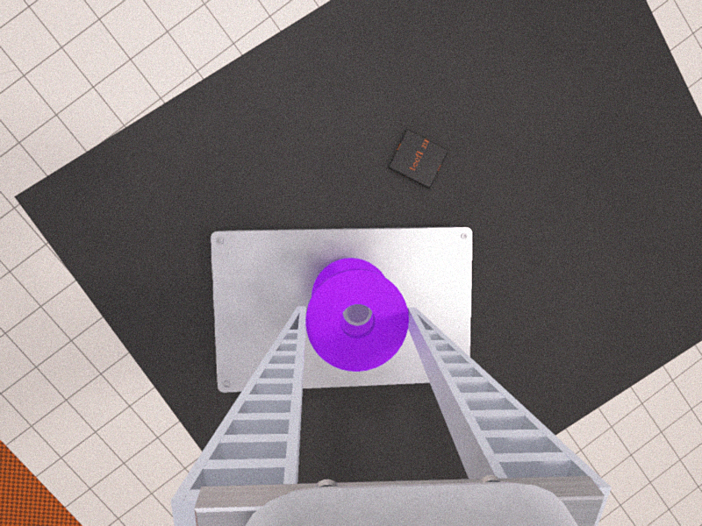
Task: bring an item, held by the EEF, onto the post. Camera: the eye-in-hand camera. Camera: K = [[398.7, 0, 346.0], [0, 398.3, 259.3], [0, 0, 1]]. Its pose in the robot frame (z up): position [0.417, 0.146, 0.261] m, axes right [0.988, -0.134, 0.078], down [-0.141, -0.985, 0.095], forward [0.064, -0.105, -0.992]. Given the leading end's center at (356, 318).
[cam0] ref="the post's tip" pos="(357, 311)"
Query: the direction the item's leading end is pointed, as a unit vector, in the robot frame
[0.00, 0.00, -1.00]
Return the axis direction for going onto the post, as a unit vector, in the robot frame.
[0.00, 0.00, -1.00]
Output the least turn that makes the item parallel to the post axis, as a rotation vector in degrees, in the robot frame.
[0, 0, 0]
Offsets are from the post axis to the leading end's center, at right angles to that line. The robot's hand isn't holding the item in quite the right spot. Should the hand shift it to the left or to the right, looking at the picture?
It should shift it to the right.
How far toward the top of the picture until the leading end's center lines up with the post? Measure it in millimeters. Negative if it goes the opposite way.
+0.1
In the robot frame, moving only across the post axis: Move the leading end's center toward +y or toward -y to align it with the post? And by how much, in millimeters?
-y, 0.2 mm
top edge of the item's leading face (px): (356, 268)
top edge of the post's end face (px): (357, 300)
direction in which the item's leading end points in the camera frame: [-0.08, -0.10, 0.99]
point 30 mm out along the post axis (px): (365, 327)
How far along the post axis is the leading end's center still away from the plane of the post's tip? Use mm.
Can't tell exactly from nearly end-on: probably 2 to 23 mm. A look from the side would settle it.
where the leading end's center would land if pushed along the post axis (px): (353, 312)
